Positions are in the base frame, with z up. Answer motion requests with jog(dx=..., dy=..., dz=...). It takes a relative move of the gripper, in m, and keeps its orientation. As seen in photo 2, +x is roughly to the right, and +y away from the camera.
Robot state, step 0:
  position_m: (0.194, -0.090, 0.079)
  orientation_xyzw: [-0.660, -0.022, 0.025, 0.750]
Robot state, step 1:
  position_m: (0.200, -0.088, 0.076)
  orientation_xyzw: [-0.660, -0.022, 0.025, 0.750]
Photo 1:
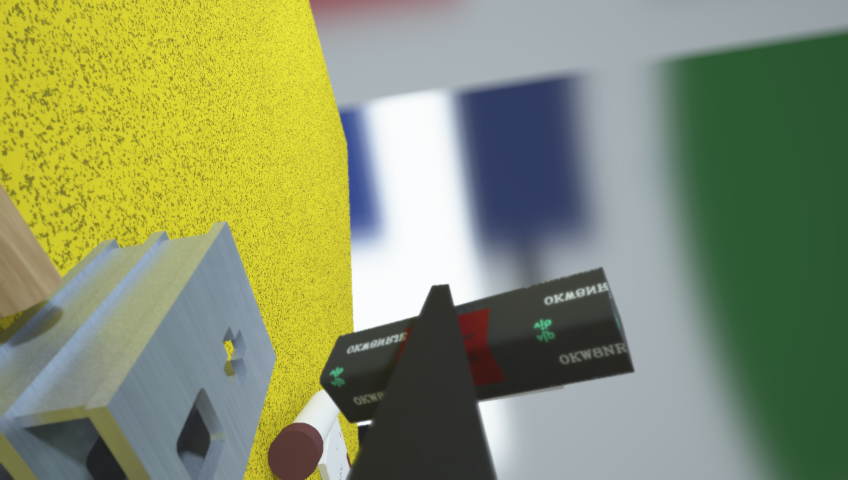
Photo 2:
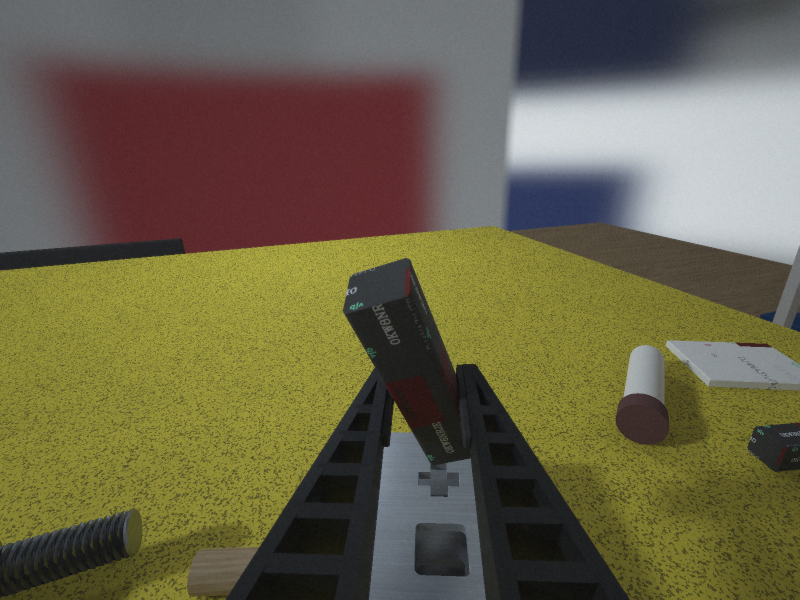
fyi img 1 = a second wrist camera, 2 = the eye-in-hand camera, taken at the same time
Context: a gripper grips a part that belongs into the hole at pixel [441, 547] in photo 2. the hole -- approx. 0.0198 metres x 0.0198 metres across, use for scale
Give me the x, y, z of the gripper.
(0.200, -0.088, 0.076)
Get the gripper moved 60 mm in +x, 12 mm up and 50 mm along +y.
jog(dx=0.060, dy=0.050, dz=0.012)
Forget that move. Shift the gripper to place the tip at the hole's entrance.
jog(dx=-0.003, dy=-0.019, dz=-0.034)
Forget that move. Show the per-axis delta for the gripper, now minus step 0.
(0.006, 0.002, -0.003)
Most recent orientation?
[-0.660, -0.022, 0.025, 0.750]
